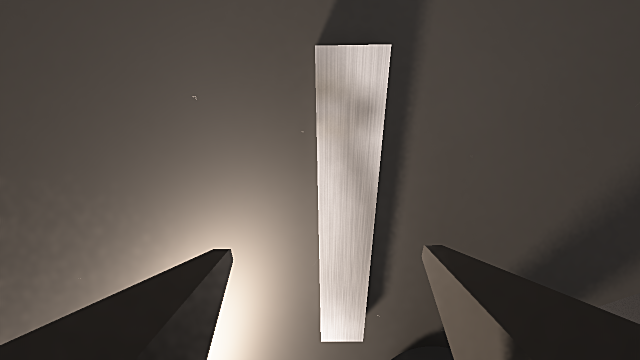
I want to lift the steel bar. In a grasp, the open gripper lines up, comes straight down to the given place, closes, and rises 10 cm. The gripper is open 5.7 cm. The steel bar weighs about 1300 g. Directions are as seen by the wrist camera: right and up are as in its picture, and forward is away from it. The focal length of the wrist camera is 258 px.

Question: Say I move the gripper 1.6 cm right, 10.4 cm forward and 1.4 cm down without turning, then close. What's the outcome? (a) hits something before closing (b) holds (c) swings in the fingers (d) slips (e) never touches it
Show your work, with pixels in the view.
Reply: Open fingertips: [305, 232] and [386, 230]
Their height above the table: 1.2 cm
Way in: clear.
The fingers overlap it by 0.7 cm from their tips.
Width at the pads: 3.6 cm
Once gripped, the pads press on it head-on.
Weight: about 1300 g
Center of mass: [344, 227], 0.1 cm horizontally from the middle of where it's gripped
The pads can hold that.
Answer: b
